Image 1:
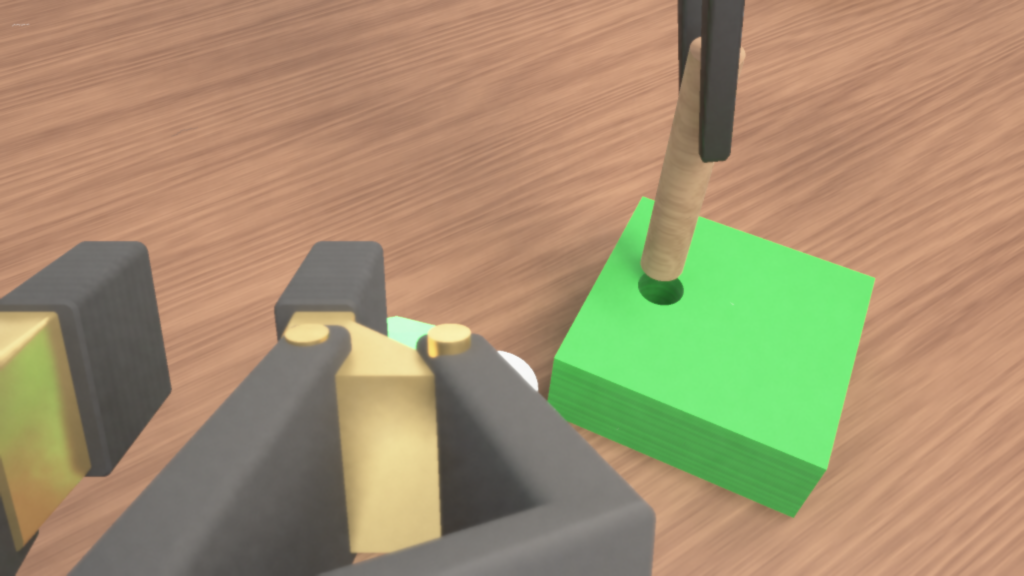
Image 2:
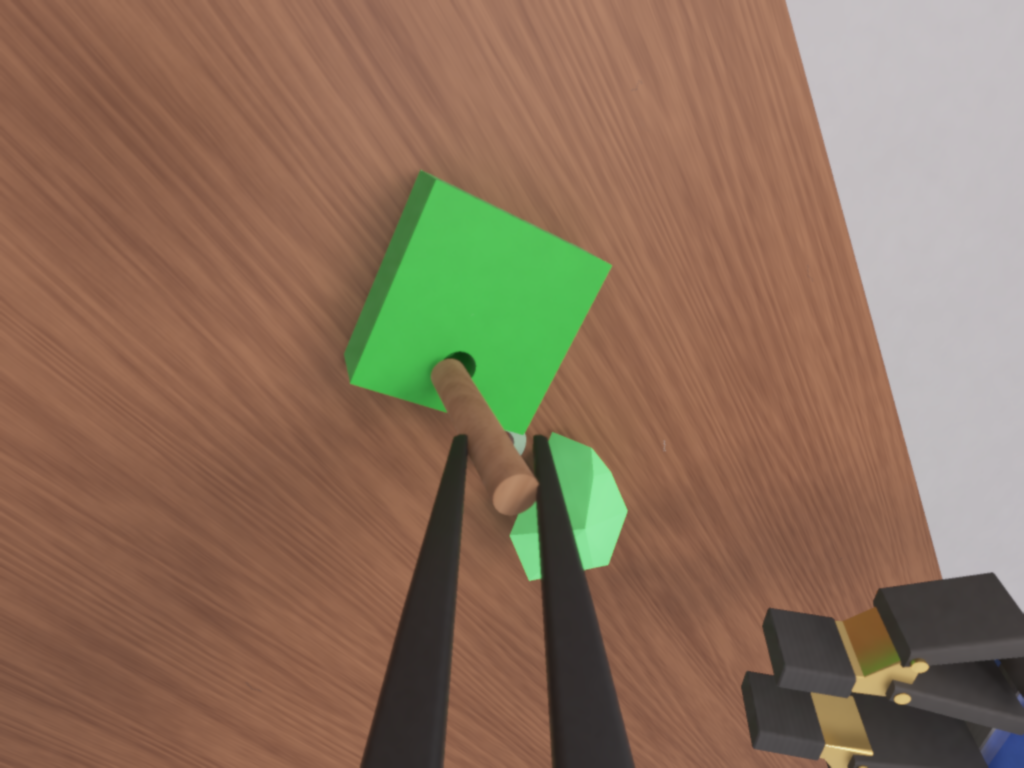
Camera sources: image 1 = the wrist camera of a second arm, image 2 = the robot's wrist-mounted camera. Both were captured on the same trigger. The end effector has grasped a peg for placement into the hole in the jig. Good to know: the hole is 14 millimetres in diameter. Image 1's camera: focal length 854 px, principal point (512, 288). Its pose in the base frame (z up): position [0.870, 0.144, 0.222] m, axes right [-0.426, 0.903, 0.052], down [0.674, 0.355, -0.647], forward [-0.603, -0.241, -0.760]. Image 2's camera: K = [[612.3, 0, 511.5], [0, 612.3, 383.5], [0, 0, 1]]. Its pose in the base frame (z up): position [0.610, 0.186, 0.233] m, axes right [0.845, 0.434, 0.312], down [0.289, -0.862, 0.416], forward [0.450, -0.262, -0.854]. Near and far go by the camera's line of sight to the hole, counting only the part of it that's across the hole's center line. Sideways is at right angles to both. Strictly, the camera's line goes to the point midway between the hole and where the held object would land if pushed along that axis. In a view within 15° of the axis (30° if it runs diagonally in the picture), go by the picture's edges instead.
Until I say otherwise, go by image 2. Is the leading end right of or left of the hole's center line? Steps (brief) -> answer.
Leading end at (448, 375), hole at (458, 368)
Gap along the axis ≈ 4.9 mm
Pushed straight in, it lands at (445, 369)
Its miss has a component of 11.8 px left
Scale that way ≈ 2.68 px/mm
Offset = 11.8 / 2.68 = 4.4 mm
Answer: Left
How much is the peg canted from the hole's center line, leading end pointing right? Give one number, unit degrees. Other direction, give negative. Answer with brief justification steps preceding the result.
Leading end at (448, 375)
50 mm back along its center line: (488, 445)
If it were straight, that would be at (486, 443)
The difference has a component of 0.9 px right
At about 3.38 px/mm, that's 0.9 / 3.38 = 0.3 mm
Its rear end leans asin(0.3 / 50) = 0° that way
Answer: 0
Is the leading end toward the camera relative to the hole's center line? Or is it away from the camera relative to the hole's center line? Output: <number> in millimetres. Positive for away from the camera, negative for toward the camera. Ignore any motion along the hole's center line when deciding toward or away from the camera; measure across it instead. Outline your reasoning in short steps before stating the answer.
Image 2: leading end at (448, 375), hole at (458, 368)
Image 1: leading end at (661, 264), hole at (660, 287)
Let g be the gap along the axis, d the offset away from image 2's camera, and s the offset to the right in image 2
s ≈ -4.4 mm
In image 2 it looks 0.2 mm out along the axis: 0.46 g + 0.89 d + 0.02 s = 0.2
In image 1 it looks 6.7 mm out along the axis: 0.67 g - 0.52 d - 0.53 s = 6.7
Solving: g = 4.8 mm, d = -2.2 mm
Answer: -2.2
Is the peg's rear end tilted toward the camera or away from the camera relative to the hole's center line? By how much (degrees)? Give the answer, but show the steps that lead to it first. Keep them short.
If it were straight, the peg would be seen about 27° from end-on
It's seen about 29° from end-on
Its rear end leans 29 - 27 = 2° away from the camera, so its leading end points toward the camera
Answer: Away, 2°
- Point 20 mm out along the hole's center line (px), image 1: (673, 242)
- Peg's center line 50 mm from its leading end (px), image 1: (695, 136)
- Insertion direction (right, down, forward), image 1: [-0.05, 0.65, 0.76]
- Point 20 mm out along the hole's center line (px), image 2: (471, 391)
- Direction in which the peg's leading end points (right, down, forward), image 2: [-0.32, -0.43, 0.84]
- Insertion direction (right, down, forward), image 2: [-0.31, -0.42, 0.85]
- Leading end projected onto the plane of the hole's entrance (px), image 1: (658, 275)
